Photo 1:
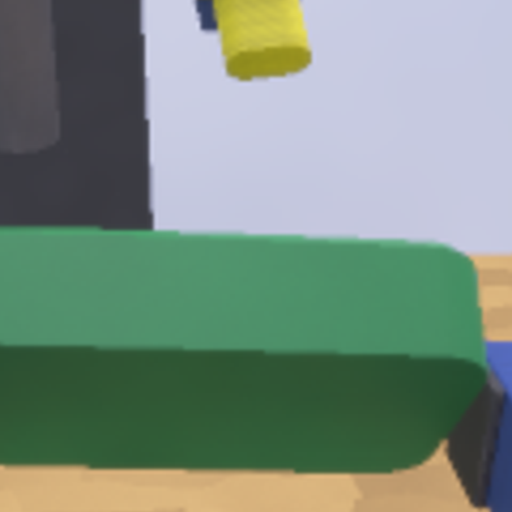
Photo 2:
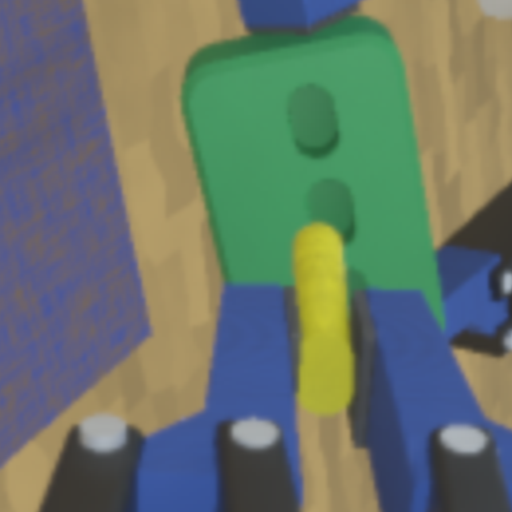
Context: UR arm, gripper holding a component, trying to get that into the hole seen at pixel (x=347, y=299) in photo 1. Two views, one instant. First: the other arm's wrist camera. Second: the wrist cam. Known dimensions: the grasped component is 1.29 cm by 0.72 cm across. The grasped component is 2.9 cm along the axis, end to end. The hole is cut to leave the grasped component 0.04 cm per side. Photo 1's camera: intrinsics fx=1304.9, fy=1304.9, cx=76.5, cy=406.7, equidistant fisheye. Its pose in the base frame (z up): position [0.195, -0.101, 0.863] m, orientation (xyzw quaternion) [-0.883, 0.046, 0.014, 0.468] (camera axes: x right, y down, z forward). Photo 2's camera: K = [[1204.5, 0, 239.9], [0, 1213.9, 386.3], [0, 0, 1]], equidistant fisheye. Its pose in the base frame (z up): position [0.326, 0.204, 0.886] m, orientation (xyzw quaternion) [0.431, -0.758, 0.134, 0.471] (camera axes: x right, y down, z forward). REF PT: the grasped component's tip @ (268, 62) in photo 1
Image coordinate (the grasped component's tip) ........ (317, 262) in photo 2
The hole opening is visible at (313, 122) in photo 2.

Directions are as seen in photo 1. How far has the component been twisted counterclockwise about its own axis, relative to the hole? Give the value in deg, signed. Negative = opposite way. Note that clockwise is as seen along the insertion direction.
-9
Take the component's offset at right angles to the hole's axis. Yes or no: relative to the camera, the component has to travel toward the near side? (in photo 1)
Yes
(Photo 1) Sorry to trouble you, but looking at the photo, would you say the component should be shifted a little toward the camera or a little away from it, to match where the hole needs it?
toward
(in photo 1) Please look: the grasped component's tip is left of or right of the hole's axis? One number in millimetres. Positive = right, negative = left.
-8.6
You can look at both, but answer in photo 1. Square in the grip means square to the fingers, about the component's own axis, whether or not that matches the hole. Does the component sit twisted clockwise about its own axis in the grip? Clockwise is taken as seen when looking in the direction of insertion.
no
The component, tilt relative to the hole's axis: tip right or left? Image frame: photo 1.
right
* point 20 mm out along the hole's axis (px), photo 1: (337, 169)
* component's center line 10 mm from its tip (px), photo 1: (258, 12)
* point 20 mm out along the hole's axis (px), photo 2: (319, 161)
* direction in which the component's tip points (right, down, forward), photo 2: [0.02, -0.59, 0.81]
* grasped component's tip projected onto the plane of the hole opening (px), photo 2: (305, 168)
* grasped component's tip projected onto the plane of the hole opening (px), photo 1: (283, 307)
